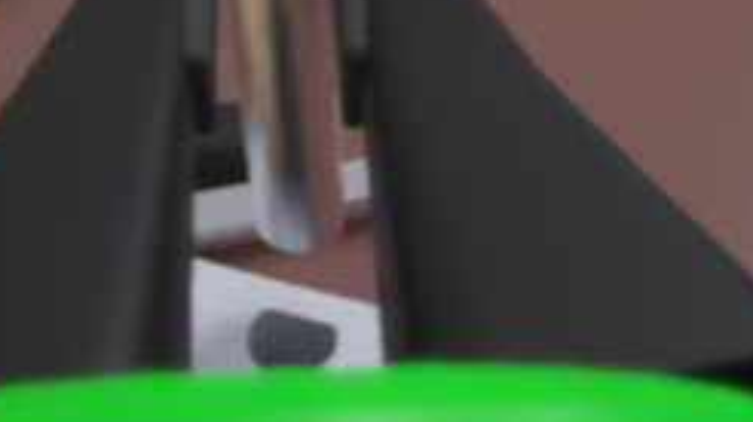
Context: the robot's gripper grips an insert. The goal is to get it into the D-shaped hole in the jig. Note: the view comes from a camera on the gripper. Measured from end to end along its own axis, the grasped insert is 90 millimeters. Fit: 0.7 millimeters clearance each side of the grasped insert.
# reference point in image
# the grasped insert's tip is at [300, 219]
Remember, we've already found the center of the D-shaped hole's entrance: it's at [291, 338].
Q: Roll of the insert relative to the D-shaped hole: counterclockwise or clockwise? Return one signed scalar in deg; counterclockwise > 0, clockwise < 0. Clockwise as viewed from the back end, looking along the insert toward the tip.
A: +22
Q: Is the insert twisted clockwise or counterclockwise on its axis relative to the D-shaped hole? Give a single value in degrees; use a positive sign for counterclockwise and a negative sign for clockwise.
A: +22
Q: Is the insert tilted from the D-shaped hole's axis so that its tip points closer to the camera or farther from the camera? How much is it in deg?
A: Closer, 3°
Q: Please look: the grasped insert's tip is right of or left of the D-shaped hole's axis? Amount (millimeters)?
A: Right, 2.1 mm
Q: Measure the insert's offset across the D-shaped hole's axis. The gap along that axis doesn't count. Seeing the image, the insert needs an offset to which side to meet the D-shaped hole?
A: The left
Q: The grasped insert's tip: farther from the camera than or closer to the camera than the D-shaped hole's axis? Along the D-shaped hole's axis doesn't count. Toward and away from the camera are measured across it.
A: Farther
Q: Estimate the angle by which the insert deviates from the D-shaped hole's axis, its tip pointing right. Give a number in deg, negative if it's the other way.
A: +1
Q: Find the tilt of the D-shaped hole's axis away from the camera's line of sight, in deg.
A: 32°
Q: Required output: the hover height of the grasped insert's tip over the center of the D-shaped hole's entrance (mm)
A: 20.5 mm
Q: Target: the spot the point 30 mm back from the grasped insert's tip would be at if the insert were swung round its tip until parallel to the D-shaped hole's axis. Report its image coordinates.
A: [291, 49]
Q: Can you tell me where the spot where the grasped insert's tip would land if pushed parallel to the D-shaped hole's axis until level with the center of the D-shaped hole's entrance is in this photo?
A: [305, 307]
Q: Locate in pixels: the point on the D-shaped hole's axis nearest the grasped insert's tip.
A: [285, 252]
